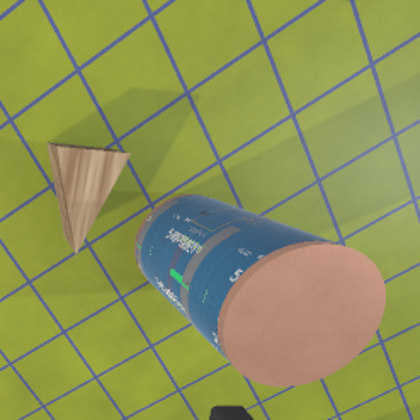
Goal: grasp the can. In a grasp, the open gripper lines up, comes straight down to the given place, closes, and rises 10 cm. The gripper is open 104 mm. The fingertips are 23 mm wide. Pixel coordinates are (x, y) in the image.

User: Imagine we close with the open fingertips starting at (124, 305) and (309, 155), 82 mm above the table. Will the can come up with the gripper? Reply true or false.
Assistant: false
